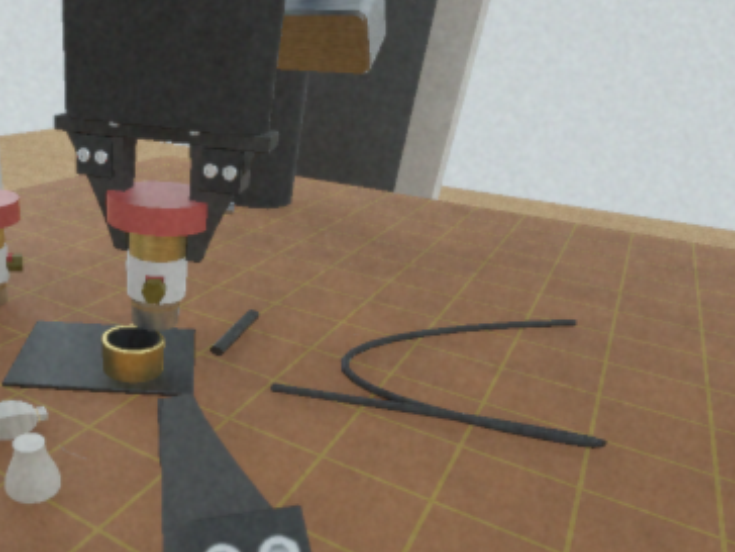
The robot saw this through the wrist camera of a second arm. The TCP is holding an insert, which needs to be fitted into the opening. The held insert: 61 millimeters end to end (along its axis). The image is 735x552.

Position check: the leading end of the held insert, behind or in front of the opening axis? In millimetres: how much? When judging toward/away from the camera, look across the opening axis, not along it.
Behind, 13 mm

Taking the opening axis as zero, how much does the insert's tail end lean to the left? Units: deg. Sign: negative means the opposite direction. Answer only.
-1

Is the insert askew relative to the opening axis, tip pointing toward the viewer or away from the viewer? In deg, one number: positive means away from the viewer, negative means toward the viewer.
0

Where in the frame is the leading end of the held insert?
x=154, y=320

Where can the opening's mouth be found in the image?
x=133, y=337

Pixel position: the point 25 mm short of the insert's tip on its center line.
x=156, y=272

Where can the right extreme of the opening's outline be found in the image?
x=158, y=338

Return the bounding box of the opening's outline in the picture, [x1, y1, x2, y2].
[107, 326, 158, 349]

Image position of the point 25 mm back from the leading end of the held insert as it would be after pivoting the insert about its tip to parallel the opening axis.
x=156, y=271

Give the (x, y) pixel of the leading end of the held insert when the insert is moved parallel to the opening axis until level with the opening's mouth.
x=154, y=326

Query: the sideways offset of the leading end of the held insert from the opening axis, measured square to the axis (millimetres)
16 mm
